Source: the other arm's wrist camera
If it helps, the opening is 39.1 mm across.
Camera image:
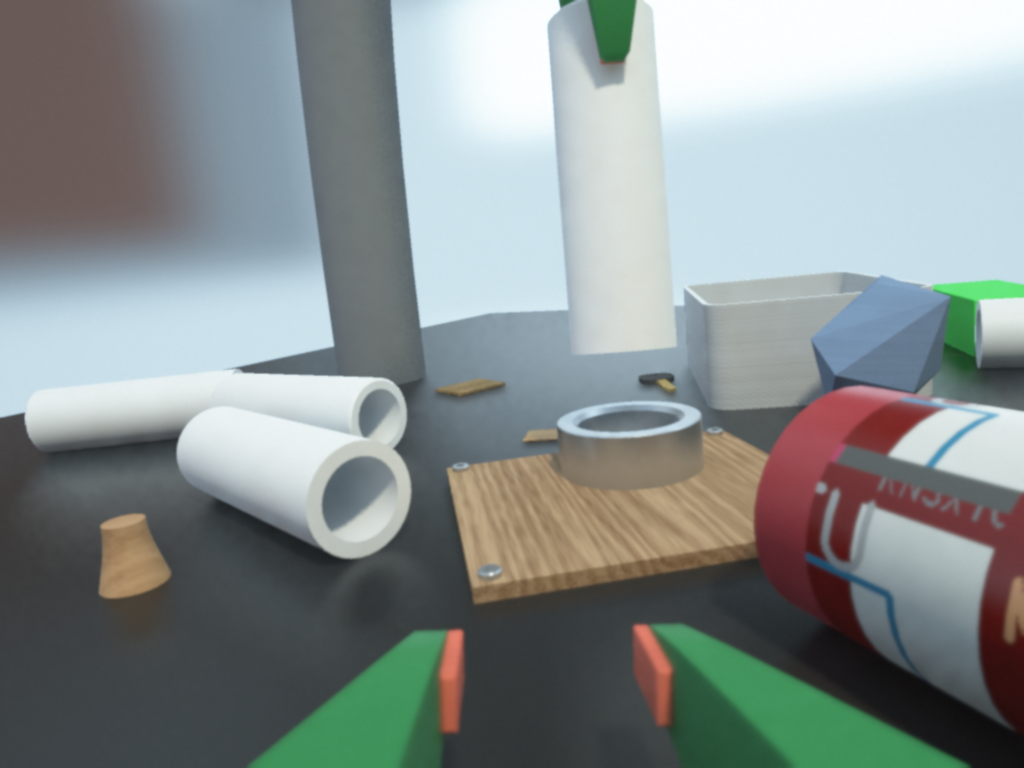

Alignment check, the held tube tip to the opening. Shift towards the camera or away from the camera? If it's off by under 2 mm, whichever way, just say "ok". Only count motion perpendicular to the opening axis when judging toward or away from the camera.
away
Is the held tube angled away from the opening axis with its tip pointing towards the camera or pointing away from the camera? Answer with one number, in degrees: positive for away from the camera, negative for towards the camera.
-7
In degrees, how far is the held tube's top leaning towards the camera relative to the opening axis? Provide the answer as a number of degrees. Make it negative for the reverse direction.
-7
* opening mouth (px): (627, 417)
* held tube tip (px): (623, 350)
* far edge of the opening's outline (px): (627, 406)
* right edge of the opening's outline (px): (679, 414)
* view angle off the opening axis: 76°
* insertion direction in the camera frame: [0.10, 0.98, 0.18]
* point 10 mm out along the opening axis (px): (625, 392)
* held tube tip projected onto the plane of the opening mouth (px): (629, 423)
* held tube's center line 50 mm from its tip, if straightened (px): (613, 210)
